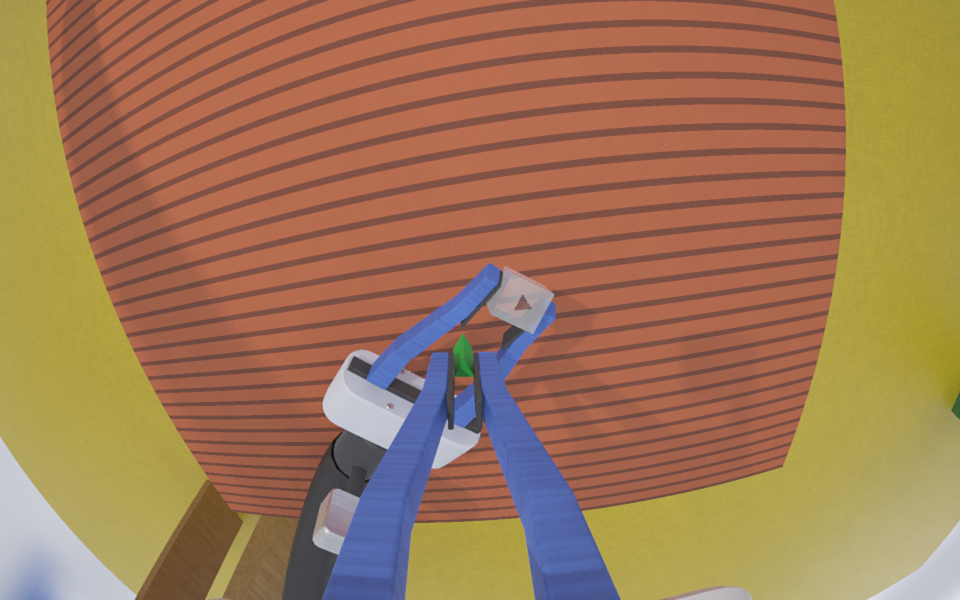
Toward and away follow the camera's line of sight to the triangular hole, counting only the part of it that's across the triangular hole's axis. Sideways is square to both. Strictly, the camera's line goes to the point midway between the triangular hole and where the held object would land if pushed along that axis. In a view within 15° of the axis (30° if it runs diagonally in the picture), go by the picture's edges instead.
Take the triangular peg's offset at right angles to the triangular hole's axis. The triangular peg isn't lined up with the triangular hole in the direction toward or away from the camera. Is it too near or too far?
Too far
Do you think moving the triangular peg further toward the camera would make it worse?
No
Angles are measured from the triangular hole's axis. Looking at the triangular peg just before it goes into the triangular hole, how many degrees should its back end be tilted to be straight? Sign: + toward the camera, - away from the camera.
+4°
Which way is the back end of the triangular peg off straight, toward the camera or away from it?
Away from the camera, by 4°.
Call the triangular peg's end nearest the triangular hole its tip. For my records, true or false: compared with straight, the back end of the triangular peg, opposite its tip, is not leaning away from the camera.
False
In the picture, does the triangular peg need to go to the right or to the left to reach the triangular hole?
It needs to go to the right.
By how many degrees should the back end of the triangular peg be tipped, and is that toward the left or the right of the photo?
4°, toward the right.
